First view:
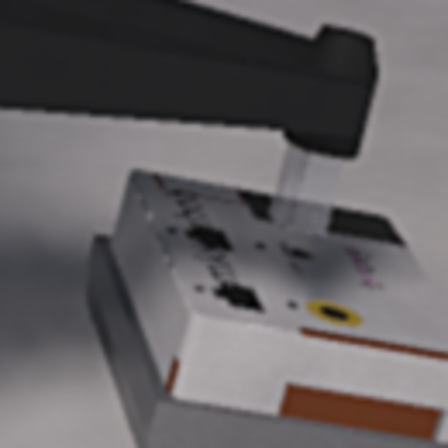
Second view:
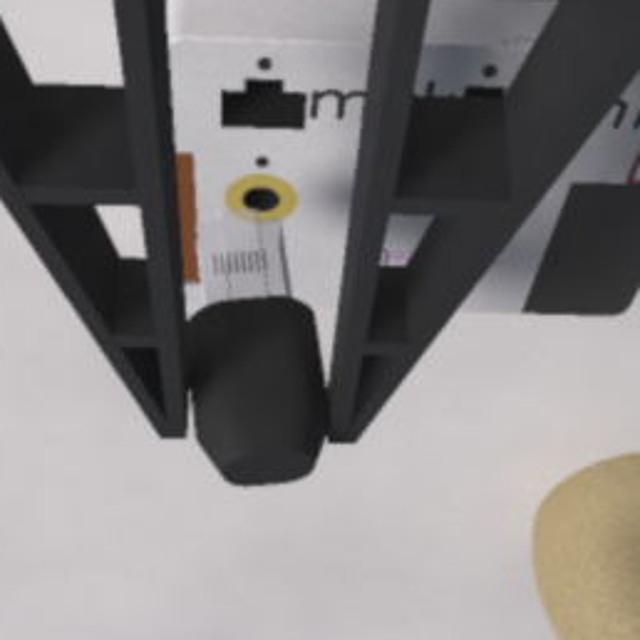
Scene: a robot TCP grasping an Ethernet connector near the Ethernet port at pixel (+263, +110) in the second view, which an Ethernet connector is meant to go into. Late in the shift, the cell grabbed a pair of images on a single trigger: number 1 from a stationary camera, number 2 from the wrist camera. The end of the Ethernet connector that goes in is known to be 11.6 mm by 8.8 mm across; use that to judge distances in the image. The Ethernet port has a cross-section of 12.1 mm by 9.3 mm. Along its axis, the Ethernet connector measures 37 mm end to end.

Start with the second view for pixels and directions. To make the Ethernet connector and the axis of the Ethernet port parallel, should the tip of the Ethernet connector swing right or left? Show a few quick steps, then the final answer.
Tip at (238, 234)
30 mm back along its center line: (262, 421)
If it were straight, that would be at (230, 422)
The difference has a component of 32.3 px right
At about 7.8 px/mm, that's 32.3 / 7.8 = 4.1 mm
Its rear end leans asin(4.1 / 30) = 8° that way, so its tip points left
Final answer: right
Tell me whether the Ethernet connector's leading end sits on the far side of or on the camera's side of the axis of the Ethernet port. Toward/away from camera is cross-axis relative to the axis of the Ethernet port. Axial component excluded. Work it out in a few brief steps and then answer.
The second view: tip at (238, 234), Ethernet port at (263, 110)
The first view: tip at (299, 226), Ethernet port at (241, 297)
Let g be the gap along the axis, d the offset away from the second view's camera, and s the offset to the right in the second view
s ≈ -2.9 mm
In the second view it looks 16.5 mm out along the axis: 0.71 g + 0.7 d + 0.01 s = 16.5
In the first view it looks 6.7 mm across the axis (right is positive): 0.96 d - 0.28 s = 6.7
Solving: g = 17.2 mm, d = 6.1 mm
Final answer: far side
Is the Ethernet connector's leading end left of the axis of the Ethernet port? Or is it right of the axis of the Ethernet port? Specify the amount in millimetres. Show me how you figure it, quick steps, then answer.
Tip at (238, 234), Ethernet port at (263, 110)
Gap along the axis ≈ 17.1 mm
Pushed straight in, it lands at (242, 140)
Its miss has a component of 20.0 px left
Scale that way ≈ 6.97 px/mm
Offset = 20.0 / 6.97 = 2.9 mm
Final answer: left, 2.9 mm
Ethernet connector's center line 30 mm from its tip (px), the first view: (339, 69)
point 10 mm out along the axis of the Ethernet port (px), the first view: (255, 249)
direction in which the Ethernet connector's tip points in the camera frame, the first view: [-0.22, 0.94, 0.27]
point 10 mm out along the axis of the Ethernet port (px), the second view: (261, 165)
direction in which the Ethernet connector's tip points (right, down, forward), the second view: [-0.11, -0.90, 0.42]
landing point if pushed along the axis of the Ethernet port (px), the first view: (275, 308)
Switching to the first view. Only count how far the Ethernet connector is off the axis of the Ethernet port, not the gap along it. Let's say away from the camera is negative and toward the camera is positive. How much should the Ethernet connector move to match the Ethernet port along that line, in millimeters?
-1.0 mm
